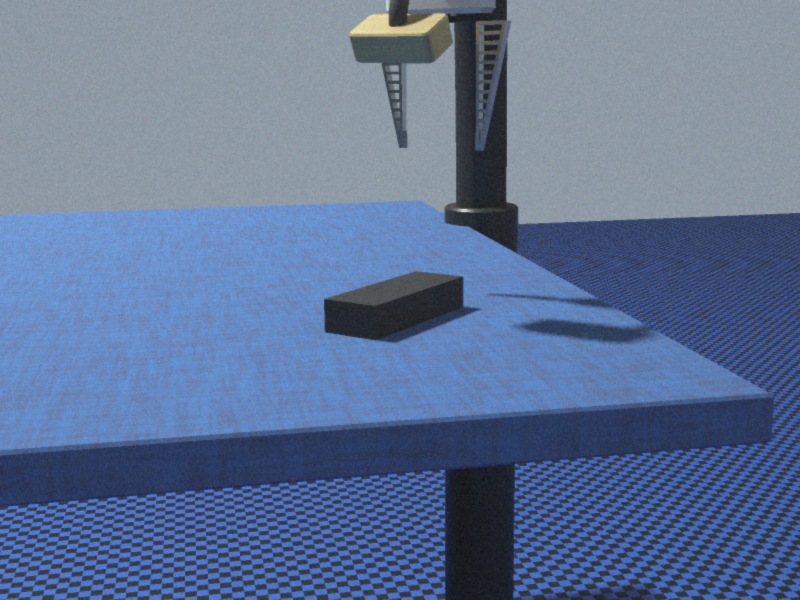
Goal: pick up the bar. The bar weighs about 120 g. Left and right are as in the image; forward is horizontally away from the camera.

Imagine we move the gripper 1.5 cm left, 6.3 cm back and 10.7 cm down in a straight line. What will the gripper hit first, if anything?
Nothing
